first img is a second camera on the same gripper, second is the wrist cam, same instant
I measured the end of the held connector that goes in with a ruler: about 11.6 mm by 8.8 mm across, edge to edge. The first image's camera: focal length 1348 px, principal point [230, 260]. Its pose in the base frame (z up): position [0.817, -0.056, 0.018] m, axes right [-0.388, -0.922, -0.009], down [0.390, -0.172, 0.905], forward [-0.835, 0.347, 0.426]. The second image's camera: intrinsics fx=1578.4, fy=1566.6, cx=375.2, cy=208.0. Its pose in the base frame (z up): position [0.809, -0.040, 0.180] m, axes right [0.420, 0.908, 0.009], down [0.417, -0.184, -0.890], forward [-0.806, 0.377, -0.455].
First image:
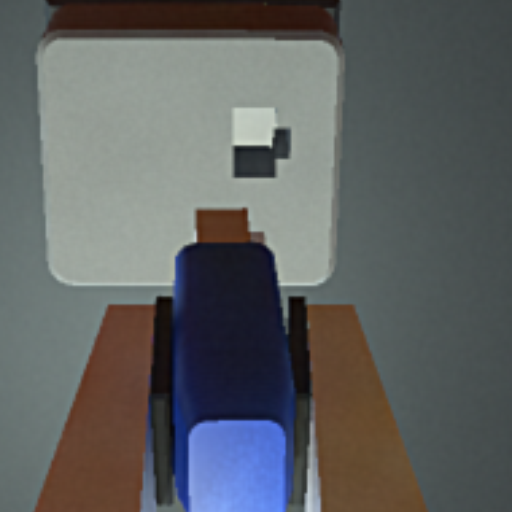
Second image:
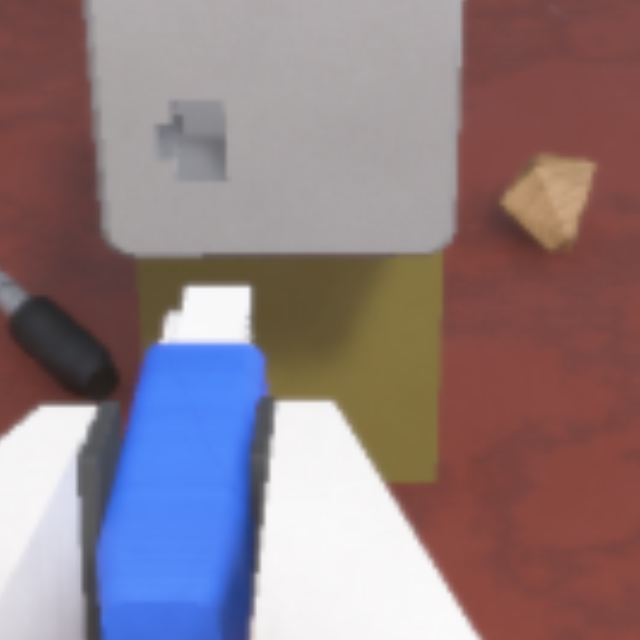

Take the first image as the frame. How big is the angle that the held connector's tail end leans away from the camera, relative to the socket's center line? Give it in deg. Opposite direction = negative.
0.6
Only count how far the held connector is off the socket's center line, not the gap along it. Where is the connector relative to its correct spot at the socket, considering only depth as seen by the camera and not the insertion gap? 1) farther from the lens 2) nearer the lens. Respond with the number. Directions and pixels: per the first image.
2
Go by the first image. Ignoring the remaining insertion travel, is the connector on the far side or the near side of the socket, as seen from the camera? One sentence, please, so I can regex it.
It is on the near side.
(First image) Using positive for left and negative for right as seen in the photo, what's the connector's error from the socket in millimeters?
+5 mm
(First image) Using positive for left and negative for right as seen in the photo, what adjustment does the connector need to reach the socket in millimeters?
-5 mm
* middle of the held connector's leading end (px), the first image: [221, 248]
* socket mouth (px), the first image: [254, 143]
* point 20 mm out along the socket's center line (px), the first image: [258, 190]
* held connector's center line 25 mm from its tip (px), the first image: [227, 343]
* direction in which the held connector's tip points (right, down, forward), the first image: [-0.04, -0.43, 0.90]
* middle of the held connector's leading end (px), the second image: [220, 331]
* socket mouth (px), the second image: [199, 141]
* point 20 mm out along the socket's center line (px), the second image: [187, 210]
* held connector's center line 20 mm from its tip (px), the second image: [202, 438]
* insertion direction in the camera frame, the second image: [-0.03, -0.46, 0.89]
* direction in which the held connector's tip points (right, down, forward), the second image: [0.00, -0.45, 0.89]
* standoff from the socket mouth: 45 mm
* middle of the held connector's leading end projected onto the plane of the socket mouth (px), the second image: [241, 155]
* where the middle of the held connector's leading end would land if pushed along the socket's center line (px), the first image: [220, 131]
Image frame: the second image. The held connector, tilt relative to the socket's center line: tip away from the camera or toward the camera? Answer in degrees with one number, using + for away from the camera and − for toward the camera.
0.3
